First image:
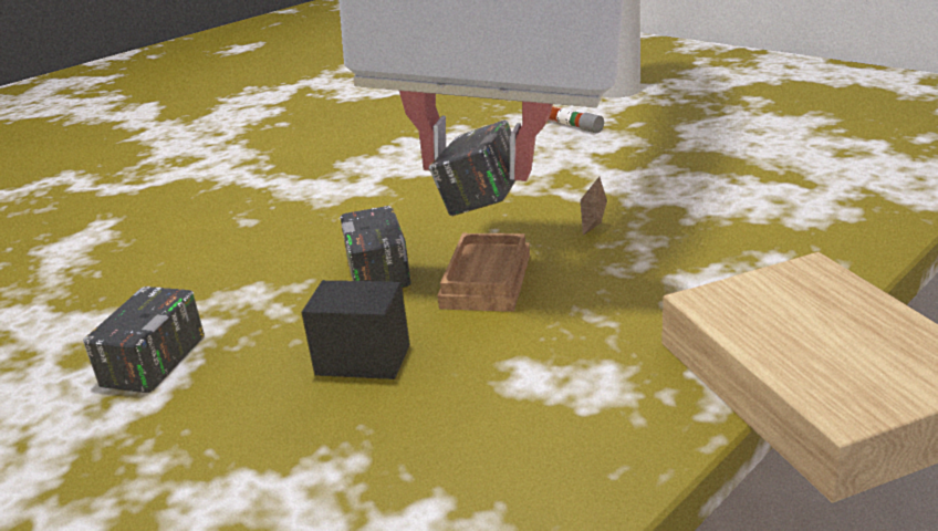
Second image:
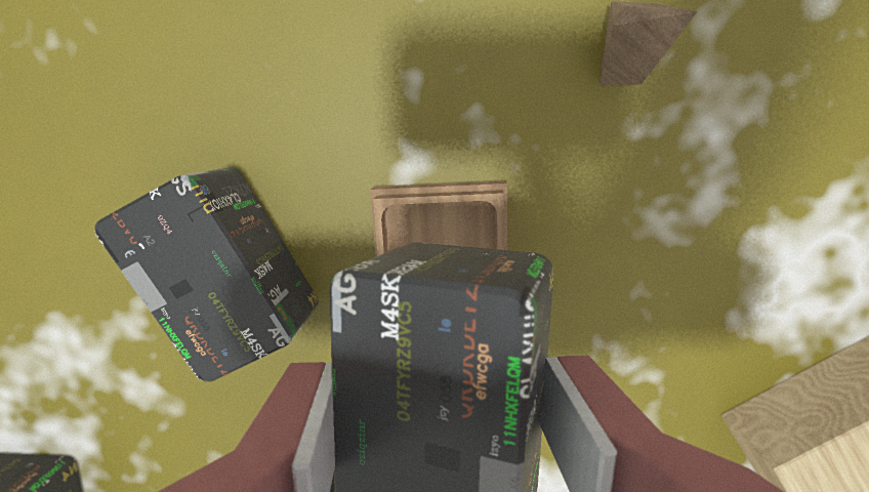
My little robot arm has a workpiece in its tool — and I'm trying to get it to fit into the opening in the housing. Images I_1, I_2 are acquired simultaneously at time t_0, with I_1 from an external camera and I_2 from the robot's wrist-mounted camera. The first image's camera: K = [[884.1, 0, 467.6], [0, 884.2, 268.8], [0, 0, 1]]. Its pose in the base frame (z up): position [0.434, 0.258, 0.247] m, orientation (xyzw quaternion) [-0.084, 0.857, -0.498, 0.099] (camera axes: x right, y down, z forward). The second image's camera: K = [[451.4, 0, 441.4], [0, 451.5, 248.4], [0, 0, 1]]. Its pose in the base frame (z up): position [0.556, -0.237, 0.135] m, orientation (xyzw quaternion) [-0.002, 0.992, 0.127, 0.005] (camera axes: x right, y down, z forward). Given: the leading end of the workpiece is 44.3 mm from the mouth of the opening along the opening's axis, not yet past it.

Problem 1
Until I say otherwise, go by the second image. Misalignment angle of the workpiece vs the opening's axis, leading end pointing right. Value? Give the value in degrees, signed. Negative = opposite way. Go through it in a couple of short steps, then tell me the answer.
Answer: Leading end at (469, 369)
30 mm back along its center line: (419, 445)
If it were straight, that would be at (478, 463)
The difference has a component of 58.1 px left
At about 6.09 px/mm, that's 58.1 / 6.09 = 9.5 mm
Its rear end leans asin(9.5 / 30) = 18° that way, so its leading end points right
So: 18
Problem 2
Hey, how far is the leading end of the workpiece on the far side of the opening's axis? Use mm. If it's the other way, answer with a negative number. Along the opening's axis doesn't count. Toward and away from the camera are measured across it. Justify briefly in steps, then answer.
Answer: The second image: leading end at (469, 369), opening at (442, 292)
The first image: leading end at (488, 191), opening at (484, 257)
Let g be the gap along the axis, d the offset away from the second image's camera, and s the offset to the right in the second image
s ≈ 6.4 mm
In the second image it looks 17.1 mm out along the axis: 0.34 g + 0.94 d - 0.06 s = 17.1
In the first image it looks 37.1 mm out along the axis: 0.88 g - 0.46 d - 0.11 s = 37.1
Solving: g = 44.3 mm, d = 2.6 mm
So: 2.6
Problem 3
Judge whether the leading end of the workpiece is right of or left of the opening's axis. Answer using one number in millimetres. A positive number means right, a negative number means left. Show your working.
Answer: Leading end at (469, 369), opening at (442, 292)
Gap along the axis ≈ 44.3 mm
Pushed straight in, it lands at (462, 299)
Its miss has a component of 20.0 px right
Scale that way ≈ 3.11 px/mm
Offset = 20.0 / 3.11 = 6.4 mm
So: 6.4
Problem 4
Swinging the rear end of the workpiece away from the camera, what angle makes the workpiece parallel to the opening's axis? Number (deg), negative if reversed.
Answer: 5
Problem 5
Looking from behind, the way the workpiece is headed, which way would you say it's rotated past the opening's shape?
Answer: Clockwise.
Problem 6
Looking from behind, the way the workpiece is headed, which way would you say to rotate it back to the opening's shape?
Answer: Counterclockwise.
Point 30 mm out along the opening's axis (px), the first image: (480, 211)
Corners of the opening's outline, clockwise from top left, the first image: (464, 234), (521, 235), (506, 282), (444, 281)
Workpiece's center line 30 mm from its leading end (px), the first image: (468, 142)
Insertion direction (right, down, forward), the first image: [0.09, 0.87, 0.48]
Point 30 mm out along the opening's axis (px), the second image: (441, 332)
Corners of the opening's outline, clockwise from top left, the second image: (380, 205), (496, 200), (499, 372), (393, 375)
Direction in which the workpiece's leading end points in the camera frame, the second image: [0.33, -0.17, 0.93]
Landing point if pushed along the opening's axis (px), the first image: (494, 259)
